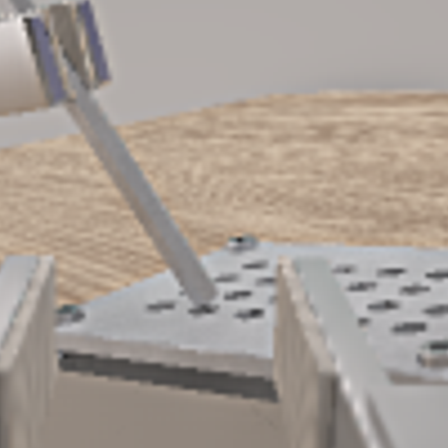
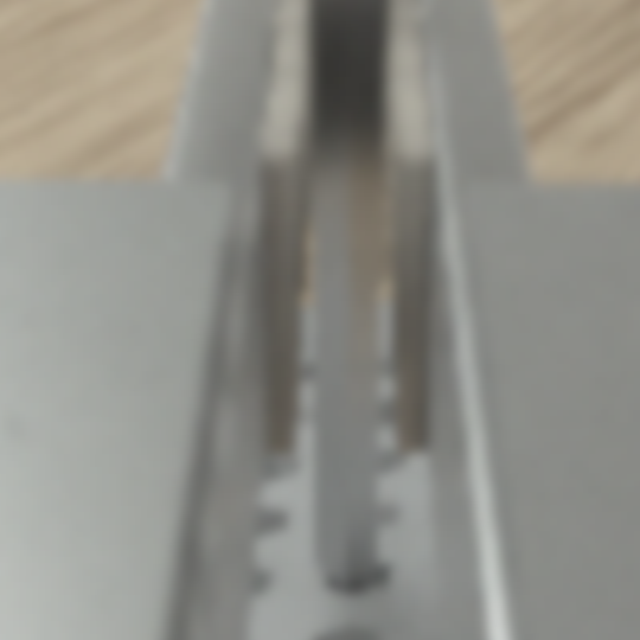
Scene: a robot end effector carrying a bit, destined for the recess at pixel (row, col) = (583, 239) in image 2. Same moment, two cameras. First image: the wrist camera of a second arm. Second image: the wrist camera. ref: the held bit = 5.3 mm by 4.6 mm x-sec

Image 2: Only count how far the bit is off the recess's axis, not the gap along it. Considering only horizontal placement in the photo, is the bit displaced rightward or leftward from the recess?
It's displaced rightward.
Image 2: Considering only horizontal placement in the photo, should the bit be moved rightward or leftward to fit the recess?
It should be moved leftward.
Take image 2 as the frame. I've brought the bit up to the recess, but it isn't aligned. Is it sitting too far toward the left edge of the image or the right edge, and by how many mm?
The right edge, 8.3 mm
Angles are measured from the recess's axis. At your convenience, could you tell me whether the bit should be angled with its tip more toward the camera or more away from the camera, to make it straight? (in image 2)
Toward
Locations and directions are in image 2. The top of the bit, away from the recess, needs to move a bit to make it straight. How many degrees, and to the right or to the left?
3.7° to the left
